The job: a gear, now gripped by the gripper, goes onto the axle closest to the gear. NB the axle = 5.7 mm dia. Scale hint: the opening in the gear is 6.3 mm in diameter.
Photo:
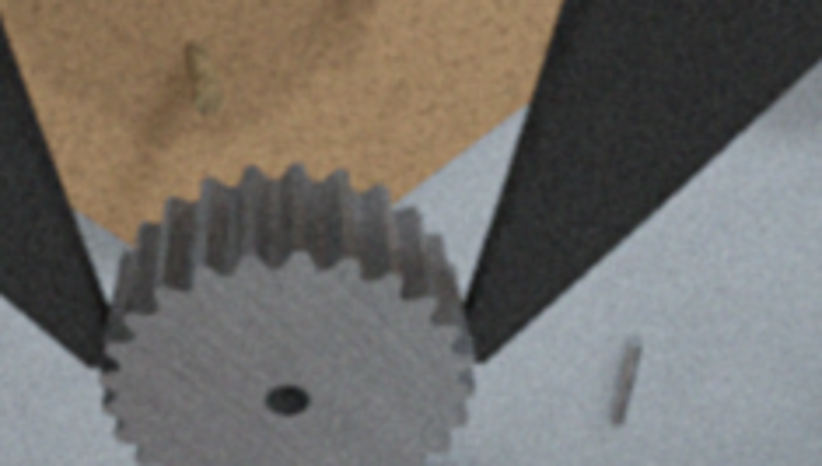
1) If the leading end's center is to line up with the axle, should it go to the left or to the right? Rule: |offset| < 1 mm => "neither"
Left
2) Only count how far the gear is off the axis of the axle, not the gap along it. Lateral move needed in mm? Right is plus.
-5 mm
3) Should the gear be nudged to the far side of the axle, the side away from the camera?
Yes
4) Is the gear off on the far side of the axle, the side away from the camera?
No
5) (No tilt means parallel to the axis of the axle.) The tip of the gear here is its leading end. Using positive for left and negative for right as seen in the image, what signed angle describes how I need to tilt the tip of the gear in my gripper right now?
8°
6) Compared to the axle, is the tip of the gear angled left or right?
Right.
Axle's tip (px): (208, 103)
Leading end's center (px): (286, 306)
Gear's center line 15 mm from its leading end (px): (287, 377)
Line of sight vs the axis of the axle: 31°
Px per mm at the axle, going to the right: 5.0
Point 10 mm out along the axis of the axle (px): (214, 129)
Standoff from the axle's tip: 69 mm
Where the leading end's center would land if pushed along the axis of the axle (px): (230, 82)
